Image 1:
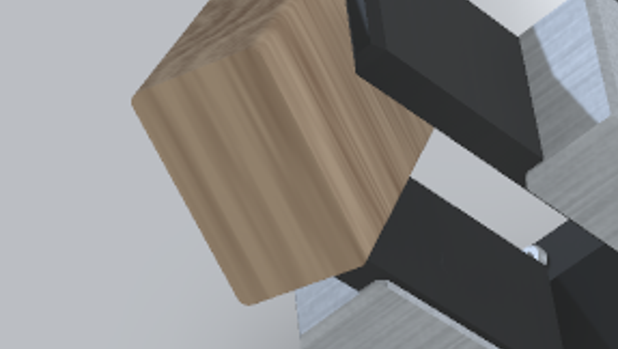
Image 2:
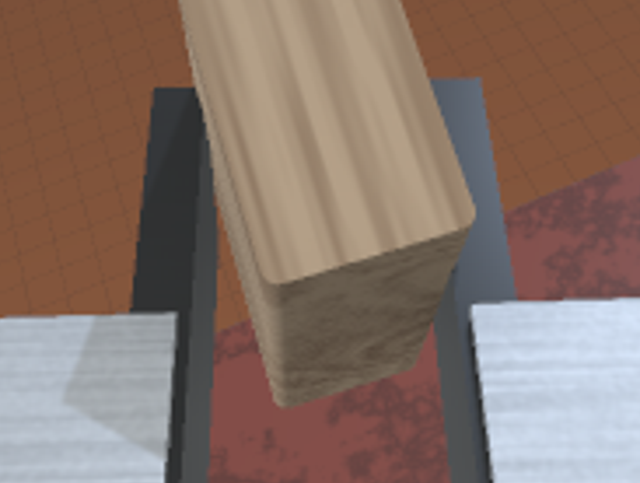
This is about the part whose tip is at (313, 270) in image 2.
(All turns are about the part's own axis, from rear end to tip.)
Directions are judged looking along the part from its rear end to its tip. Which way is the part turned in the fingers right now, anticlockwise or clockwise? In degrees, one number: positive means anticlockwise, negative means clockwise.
15
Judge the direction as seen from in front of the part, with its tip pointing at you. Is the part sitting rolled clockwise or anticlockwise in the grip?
clockwise
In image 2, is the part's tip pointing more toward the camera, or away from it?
away
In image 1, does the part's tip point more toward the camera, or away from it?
toward
